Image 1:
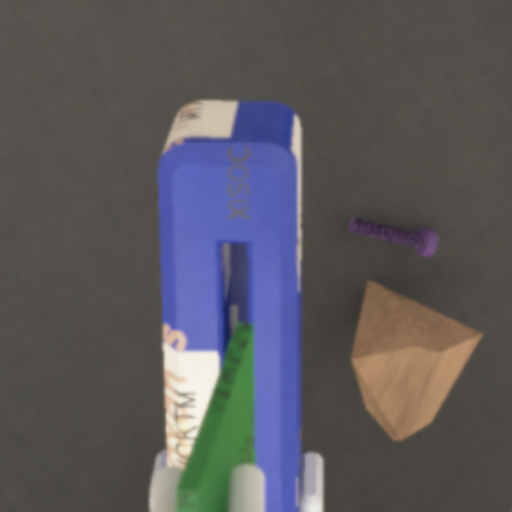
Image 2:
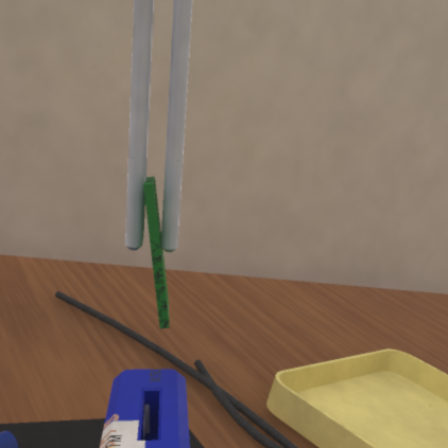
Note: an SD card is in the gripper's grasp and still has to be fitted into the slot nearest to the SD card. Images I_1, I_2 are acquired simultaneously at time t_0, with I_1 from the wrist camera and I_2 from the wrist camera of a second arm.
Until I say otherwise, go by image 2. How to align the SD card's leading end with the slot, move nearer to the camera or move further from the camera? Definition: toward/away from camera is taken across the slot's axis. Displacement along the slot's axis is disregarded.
nearer

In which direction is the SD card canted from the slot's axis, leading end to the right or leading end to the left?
right

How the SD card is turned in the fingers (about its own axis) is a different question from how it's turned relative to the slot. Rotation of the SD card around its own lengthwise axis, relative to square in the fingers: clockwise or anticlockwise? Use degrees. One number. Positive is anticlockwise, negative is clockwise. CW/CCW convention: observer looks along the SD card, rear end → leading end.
1

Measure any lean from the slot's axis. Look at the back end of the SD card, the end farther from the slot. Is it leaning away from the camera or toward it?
Away

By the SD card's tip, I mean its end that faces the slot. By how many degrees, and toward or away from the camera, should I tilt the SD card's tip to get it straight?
3 degrees, away from the camera.
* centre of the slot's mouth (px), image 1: (235, 325)
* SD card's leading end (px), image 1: (247, 410)
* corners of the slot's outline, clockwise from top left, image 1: (220, 245), (247, 245), (249, 402), (223, 401)
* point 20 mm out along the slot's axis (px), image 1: (222, 411)
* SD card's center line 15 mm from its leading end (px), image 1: (223, 487)
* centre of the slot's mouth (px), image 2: (150, 411)
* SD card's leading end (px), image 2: (164, 313)
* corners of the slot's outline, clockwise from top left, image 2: (144, 388), (159, 388), (157, 438), (140, 438)
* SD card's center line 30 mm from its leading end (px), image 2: (150, 188)
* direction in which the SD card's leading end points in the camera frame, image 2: [0.10, 0.98, 0.16]
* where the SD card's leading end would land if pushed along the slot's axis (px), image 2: (165, 405)
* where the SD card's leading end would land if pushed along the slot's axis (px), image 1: (259, 308)

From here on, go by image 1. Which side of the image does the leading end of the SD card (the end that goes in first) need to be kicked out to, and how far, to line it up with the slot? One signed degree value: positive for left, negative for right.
6°

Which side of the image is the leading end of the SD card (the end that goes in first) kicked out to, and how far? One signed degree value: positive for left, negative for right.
-6°

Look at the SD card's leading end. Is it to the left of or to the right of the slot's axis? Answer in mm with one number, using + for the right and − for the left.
3.1

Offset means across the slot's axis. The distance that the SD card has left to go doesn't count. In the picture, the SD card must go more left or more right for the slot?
More left
